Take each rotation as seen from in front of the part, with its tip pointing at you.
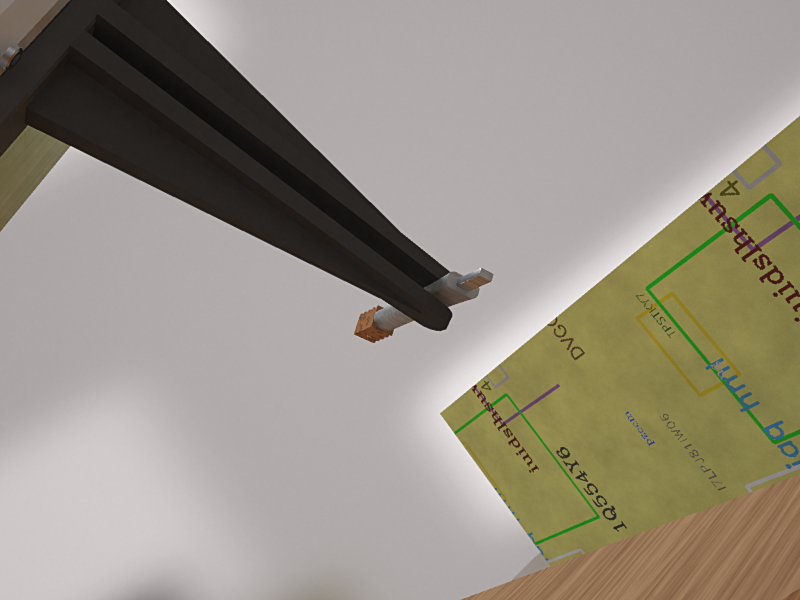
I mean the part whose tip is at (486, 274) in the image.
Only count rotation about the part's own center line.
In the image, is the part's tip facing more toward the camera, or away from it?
toward
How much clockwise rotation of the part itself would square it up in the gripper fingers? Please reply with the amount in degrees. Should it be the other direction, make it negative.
9
